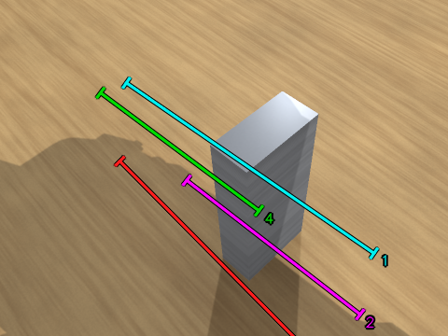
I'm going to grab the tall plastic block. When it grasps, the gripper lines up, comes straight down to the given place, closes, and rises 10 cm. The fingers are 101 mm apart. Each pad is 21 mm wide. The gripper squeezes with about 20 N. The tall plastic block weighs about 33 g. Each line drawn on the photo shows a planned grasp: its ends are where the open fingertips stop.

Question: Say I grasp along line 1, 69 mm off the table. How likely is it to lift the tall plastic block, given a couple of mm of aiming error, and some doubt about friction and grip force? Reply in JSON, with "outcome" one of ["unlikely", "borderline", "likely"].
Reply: {"outcome": "likely"}
